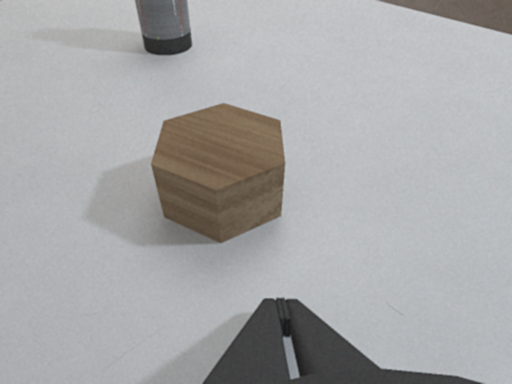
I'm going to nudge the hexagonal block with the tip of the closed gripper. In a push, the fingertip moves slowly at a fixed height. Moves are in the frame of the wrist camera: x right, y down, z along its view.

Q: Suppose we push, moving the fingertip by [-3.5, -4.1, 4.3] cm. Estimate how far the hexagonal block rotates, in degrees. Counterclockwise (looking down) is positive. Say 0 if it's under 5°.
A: -21

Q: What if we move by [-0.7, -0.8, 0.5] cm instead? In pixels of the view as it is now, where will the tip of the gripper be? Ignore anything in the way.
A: [262, 283]
